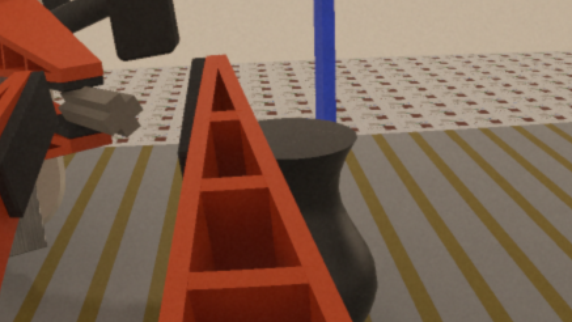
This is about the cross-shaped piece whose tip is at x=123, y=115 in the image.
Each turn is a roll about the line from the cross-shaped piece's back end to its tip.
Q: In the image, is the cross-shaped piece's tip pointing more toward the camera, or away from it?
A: Toward

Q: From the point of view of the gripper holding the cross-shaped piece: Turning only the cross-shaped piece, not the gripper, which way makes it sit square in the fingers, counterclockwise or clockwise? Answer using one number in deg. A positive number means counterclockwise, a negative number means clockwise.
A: 27
